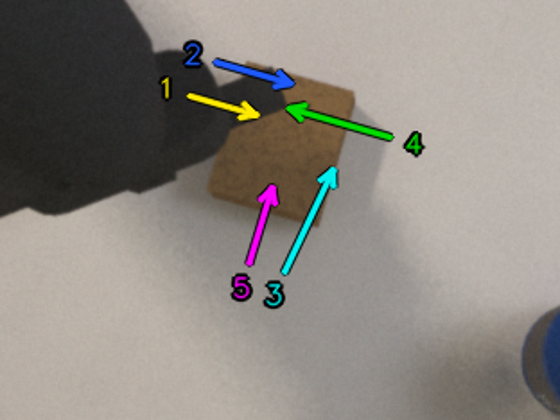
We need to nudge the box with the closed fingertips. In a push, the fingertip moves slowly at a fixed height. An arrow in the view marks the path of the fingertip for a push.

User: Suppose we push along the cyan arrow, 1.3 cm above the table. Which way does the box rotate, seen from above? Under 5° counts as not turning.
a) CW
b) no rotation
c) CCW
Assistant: c
